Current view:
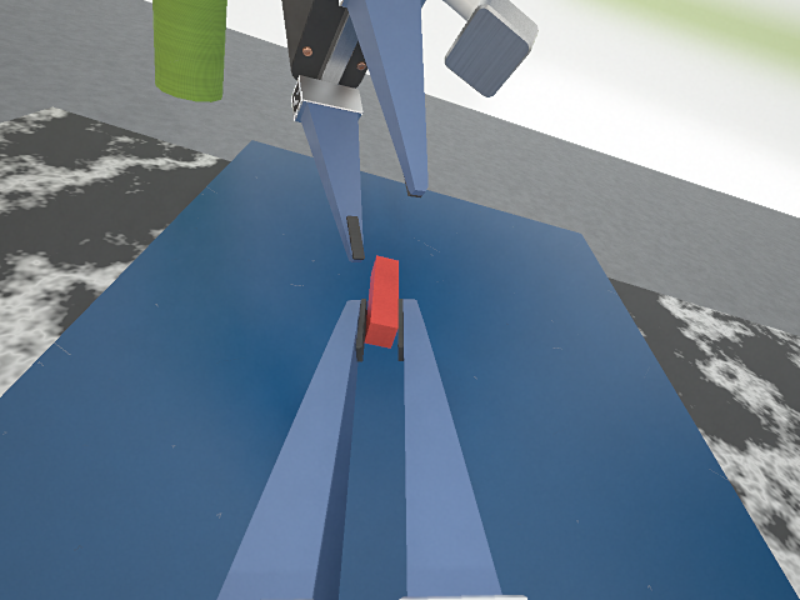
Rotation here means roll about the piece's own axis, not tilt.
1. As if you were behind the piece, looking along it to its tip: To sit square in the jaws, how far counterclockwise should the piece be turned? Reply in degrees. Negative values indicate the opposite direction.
+16.4
